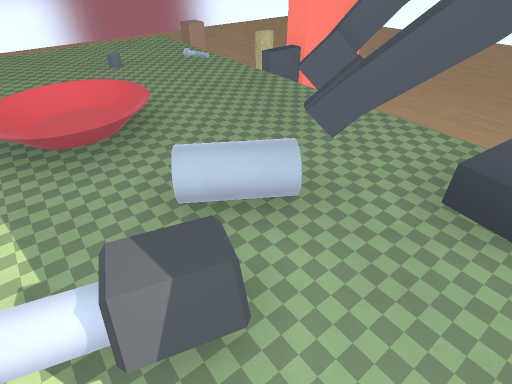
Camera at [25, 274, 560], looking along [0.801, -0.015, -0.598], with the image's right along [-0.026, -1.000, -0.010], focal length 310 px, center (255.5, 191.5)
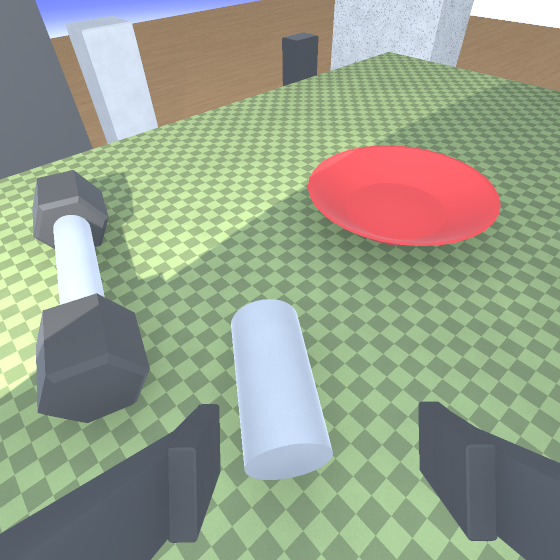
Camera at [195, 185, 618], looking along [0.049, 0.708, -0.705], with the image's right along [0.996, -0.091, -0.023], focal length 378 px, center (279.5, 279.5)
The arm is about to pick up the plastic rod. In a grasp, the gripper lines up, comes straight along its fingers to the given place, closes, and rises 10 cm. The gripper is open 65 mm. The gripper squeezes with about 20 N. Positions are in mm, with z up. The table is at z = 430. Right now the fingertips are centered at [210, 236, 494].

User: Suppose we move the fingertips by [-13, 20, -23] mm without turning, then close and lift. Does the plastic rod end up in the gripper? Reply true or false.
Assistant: false

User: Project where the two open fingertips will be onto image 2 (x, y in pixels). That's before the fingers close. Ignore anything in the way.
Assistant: [197, 416] and [357, 414]

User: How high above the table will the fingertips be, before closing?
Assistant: 41 mm

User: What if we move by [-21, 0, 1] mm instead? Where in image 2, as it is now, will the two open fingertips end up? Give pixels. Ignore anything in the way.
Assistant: [154, 444] and [354, 442]

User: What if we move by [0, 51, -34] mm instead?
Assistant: [231, 363] and [365, 361]

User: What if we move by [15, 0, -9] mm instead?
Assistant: [267, 445] and [455, 443]
